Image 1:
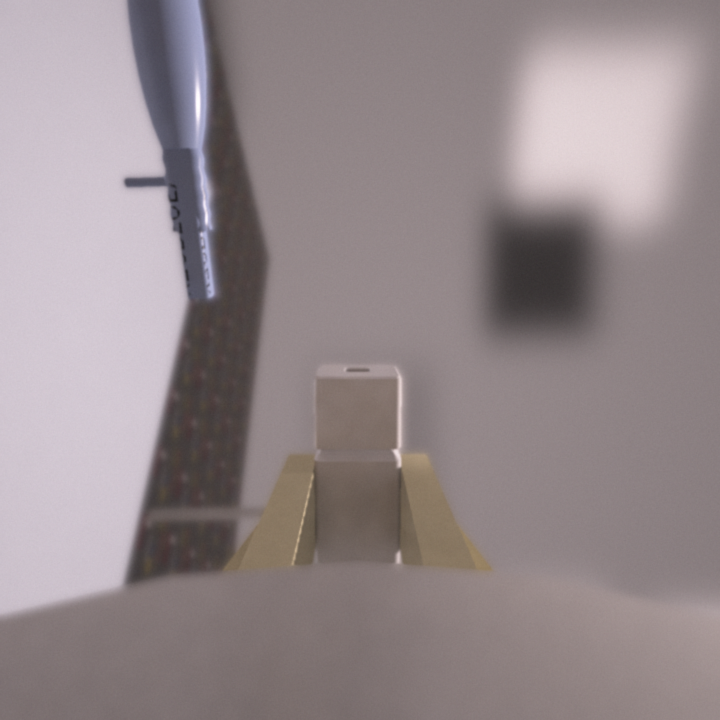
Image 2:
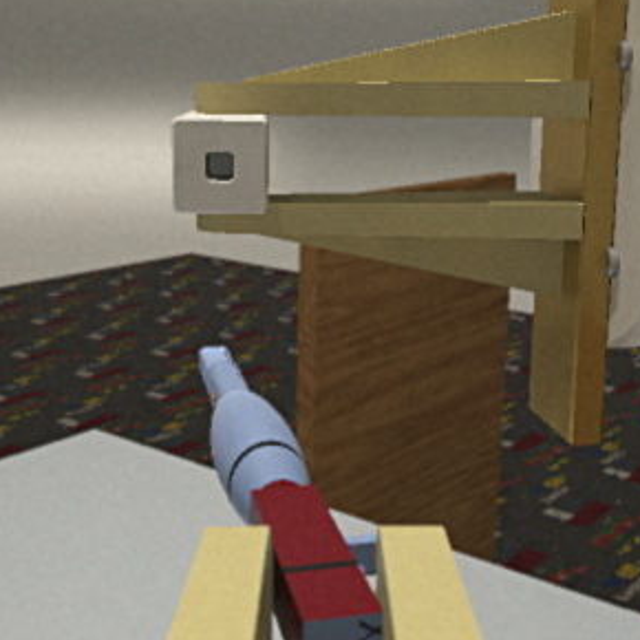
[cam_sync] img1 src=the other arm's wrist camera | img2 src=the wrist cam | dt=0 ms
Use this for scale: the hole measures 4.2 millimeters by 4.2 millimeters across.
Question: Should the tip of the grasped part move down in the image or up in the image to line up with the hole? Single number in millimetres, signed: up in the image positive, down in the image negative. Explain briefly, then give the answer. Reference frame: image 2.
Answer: Tip at (213, 360), hole at (219, 166)
Gap along the axis ≈ 12.2 mm
Pushed straight in, it lands at (217, 340)
Its miss has a component of 173.7 px down in the image
Scale that way ≈ 6.61 px/mm
Offset = 173.7 / 6.61 = 26.3 mm
So: 26.3

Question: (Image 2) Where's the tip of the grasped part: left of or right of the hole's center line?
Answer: left

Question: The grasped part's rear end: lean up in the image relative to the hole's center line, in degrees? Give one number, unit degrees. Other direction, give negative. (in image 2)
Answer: -2

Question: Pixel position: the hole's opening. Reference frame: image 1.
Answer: (357, 369)

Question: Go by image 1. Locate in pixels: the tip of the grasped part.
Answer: (201, 297)

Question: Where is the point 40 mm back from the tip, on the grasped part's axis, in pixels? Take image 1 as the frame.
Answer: (165, 21)

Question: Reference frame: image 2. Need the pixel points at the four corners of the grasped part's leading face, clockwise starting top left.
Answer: (199, 348), (227, 346), (227, 372), (199, 374)

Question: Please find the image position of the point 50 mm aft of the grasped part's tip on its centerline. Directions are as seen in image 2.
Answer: (277, 504)

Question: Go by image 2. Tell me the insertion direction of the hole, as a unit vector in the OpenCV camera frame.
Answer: [-0.05, -0.19, 0.98]

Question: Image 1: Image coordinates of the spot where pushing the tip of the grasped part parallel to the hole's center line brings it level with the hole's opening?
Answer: (204, 369)
